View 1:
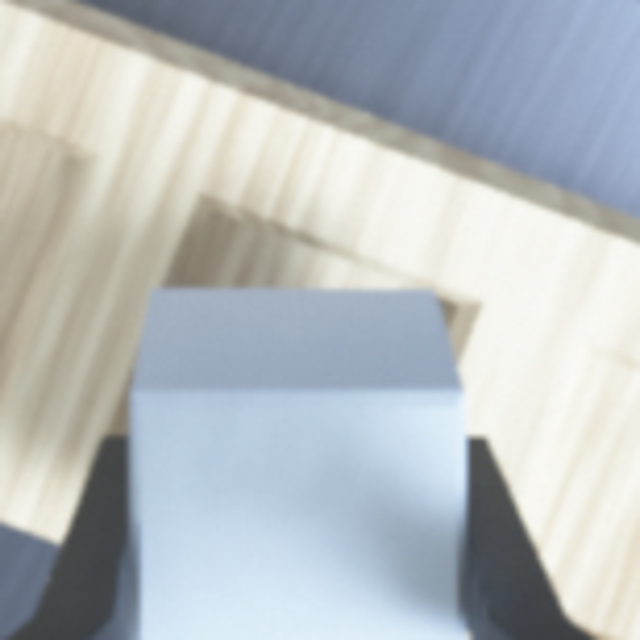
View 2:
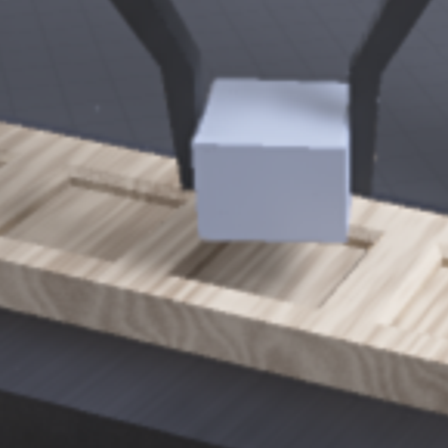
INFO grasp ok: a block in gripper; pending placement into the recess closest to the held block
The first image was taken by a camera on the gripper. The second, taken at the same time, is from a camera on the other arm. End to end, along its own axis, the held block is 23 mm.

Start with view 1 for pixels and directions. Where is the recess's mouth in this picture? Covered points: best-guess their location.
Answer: [287, 390]
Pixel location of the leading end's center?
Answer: [292, 425]
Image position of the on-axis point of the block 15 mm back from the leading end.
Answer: [296, 513]
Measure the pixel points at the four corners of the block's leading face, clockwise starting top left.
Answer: [161, 293], [423, 293], [423, 557], [161, 557]
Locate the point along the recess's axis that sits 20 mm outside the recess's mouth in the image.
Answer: [289, 497]
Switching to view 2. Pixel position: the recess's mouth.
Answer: [280, 252]
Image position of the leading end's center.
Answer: [280, 209]
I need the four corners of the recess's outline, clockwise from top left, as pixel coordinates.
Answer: [179, 271], [249, 207], [374, 234], [314, 302]
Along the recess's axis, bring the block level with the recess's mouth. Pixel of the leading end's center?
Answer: [282, 249]
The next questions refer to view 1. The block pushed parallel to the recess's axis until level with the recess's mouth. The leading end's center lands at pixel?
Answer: [290, 379]
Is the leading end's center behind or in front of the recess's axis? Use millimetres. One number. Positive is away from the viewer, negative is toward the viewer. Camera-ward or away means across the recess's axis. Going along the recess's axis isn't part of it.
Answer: -1.2
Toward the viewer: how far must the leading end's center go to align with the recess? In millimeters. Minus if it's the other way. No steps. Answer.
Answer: -1.2
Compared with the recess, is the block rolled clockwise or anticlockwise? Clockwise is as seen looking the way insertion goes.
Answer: anticlockwise
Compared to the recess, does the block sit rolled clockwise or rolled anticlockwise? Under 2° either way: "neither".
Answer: anticlockwise
